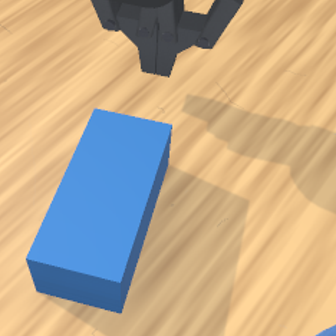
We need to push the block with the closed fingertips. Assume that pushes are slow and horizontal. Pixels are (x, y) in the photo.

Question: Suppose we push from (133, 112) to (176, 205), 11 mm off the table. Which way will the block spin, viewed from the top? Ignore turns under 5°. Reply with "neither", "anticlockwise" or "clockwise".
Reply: clockwise
